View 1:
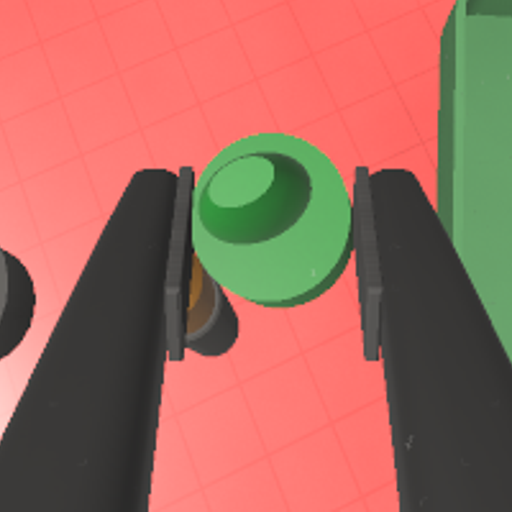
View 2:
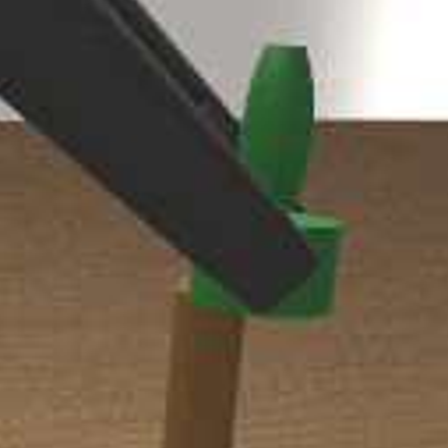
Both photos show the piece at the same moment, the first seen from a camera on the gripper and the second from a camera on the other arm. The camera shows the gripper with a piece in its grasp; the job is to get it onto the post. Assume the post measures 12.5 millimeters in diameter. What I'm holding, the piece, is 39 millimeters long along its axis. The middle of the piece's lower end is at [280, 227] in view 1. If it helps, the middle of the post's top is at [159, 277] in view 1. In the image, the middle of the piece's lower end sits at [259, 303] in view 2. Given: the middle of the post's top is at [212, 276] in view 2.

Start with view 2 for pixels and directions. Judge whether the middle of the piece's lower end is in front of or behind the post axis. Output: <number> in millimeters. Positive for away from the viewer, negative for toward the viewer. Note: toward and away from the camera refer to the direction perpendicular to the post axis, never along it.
-17.5
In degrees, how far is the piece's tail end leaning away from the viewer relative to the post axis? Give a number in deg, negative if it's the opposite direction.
7.1
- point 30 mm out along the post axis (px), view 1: [136, 255]
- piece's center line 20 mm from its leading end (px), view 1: [262, 207]
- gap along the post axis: 1.5 mm
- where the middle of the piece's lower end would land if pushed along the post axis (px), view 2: [258, 312]
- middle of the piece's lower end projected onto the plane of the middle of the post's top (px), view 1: [280, 229]
